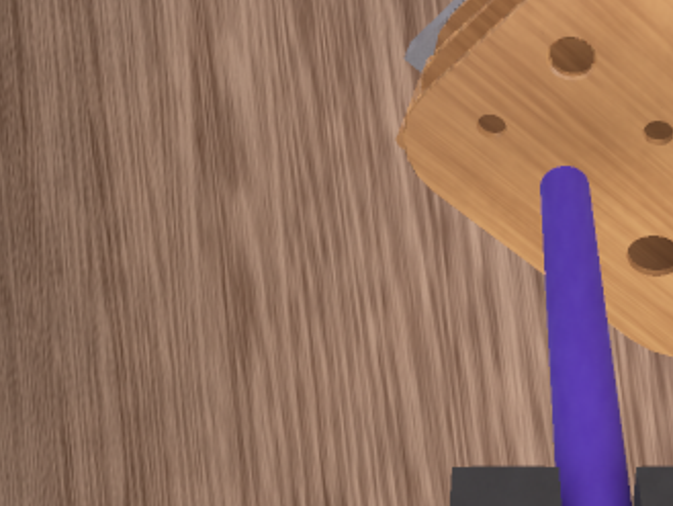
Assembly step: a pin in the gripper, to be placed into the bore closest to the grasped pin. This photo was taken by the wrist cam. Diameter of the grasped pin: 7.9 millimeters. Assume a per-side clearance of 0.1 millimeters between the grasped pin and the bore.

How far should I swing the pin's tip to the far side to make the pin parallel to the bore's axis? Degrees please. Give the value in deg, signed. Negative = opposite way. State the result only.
-10

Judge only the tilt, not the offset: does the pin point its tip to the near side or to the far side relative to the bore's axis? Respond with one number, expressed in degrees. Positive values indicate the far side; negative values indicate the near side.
10

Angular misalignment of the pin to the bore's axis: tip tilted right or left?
left

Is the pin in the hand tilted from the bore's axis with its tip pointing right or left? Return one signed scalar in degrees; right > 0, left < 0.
-8

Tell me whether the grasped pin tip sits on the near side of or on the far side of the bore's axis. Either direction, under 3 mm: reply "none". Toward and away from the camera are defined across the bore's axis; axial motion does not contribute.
far side

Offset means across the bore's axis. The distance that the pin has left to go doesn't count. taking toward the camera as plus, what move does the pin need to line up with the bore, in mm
+5.7 mm

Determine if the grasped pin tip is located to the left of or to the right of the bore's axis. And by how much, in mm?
right, 2.8 mm

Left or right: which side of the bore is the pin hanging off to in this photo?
right
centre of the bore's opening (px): (571, 59)
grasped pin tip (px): (564, 187)
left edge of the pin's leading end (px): (540, 184)
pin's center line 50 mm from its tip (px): (585, 409)
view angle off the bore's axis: 34 deg
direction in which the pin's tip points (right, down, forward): [-0.01, -0.49, 0.87]

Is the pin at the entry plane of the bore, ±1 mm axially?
no
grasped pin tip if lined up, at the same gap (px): (552, 157)
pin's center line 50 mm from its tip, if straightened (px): (519, 449)
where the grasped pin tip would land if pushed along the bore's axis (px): (581, 87)
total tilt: 13 deg
